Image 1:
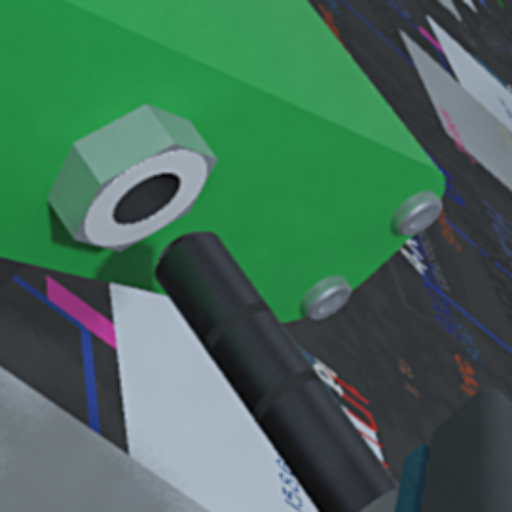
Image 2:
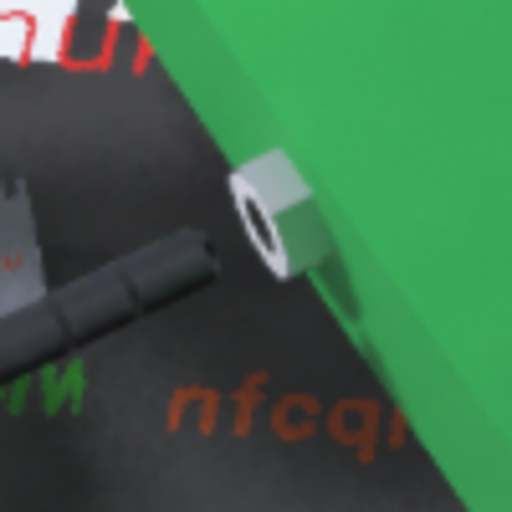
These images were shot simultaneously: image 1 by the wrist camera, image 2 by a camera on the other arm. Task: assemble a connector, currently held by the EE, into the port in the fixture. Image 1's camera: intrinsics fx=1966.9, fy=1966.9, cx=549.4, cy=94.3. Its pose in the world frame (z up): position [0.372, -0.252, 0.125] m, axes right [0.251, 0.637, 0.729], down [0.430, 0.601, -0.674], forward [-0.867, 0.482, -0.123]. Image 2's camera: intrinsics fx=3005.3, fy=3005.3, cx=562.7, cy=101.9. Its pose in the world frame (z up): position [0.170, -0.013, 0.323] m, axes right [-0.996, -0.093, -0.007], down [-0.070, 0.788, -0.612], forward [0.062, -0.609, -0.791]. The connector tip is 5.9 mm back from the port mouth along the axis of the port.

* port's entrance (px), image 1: (146, 198)
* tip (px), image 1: (181, 249)
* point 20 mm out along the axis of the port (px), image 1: (268, 375)
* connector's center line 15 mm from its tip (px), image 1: (275, 382)
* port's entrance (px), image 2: (260, 225)
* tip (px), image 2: (209, 250)
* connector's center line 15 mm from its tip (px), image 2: (76, 315)
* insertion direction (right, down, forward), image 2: [0.85, -0.42, 0.32]
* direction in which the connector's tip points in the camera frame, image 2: [0.85, -0.41, 0.33]
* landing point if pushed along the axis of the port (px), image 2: (260, 225)
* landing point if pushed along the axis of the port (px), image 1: (146, 199)
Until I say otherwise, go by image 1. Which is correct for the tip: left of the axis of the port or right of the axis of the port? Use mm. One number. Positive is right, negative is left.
0
